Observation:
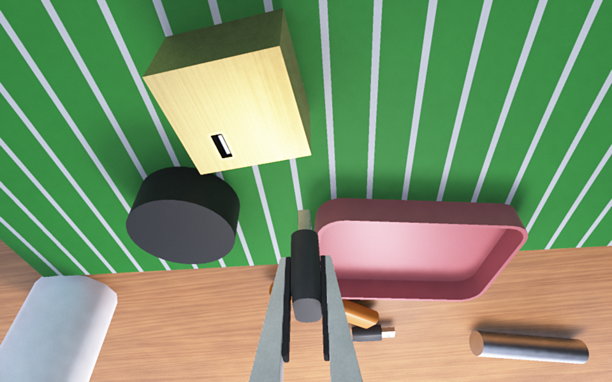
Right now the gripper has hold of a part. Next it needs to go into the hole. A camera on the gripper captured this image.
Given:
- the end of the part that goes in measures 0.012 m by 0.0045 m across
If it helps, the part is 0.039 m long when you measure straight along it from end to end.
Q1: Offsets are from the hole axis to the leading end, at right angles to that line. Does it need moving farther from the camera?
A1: No.
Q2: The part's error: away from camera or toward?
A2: Away from the camera.
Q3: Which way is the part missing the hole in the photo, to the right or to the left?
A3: It's missing it to the right.
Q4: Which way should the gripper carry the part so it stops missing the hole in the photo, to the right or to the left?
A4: It should carry it to the left.
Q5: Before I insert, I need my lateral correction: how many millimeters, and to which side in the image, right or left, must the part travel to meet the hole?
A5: 35.8 mm, left
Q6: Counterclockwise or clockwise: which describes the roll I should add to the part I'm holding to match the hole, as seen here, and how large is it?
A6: Counterclockwise, 9°.
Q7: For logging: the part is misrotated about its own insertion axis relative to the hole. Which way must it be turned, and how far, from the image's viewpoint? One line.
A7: counterclockwise 9 degrees
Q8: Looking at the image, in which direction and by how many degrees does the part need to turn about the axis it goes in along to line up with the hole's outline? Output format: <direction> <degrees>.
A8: counterclockwise 9
